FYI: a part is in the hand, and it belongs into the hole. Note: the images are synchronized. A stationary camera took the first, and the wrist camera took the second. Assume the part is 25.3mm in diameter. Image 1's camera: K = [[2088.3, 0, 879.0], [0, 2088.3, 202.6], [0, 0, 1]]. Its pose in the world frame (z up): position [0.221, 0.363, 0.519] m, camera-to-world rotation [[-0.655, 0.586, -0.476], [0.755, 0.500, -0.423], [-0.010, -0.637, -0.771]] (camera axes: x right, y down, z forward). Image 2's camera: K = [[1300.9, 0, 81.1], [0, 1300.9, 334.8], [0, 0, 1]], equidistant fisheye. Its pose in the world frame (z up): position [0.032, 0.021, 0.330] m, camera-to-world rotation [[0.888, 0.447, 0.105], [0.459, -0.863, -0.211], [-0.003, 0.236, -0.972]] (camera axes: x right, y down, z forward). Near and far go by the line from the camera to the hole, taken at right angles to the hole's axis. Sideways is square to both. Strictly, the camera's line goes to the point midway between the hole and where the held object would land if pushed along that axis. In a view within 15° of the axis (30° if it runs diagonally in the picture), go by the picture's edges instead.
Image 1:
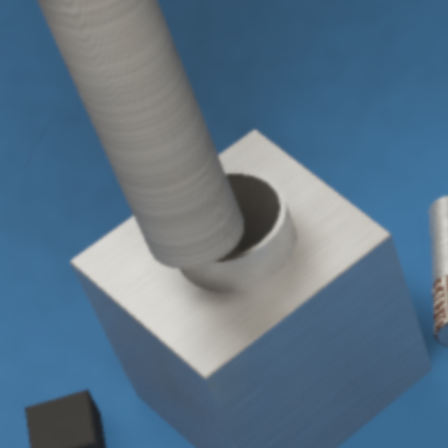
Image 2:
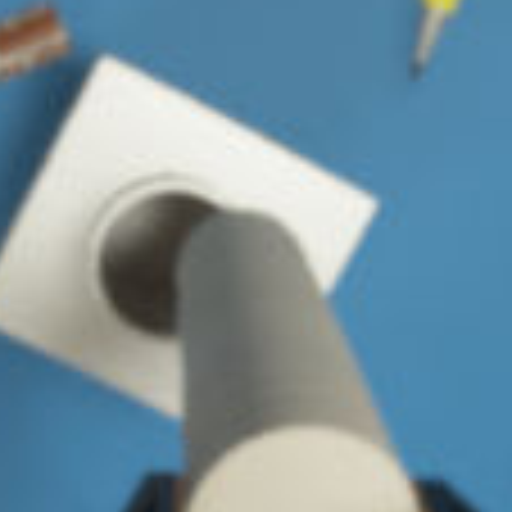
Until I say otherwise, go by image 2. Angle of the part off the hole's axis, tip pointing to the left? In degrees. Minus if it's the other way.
-3
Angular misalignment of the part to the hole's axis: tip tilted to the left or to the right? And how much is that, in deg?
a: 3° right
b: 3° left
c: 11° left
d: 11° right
a
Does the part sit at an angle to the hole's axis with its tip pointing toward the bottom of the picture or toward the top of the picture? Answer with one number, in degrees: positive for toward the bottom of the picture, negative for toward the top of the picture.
-3
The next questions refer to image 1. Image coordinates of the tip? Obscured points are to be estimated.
[196, 233]
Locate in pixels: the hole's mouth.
[224, 215]
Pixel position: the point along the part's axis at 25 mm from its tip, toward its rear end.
[168, 168]
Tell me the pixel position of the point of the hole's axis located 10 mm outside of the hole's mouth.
[215, 191]
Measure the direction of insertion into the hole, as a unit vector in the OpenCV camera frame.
[0.01, 0.64, 0.77]
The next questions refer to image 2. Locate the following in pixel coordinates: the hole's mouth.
[172, 264]
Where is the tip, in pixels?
[243, 272]
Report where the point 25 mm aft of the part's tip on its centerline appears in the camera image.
[251, 307]
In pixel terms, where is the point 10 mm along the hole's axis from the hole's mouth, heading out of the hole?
[176, 273]
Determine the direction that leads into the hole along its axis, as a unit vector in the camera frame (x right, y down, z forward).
[0.00, -0.24, 0.97]
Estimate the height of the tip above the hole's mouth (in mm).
7.6
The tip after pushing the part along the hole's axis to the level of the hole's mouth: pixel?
[238, 265]
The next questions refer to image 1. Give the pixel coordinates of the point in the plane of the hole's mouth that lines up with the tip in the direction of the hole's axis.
[203, 251]
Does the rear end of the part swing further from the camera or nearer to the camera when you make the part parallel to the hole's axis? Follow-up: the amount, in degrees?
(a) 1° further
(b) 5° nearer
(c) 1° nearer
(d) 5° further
b
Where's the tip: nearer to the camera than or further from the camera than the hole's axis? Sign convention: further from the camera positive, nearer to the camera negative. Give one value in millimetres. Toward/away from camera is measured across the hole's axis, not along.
-9.7
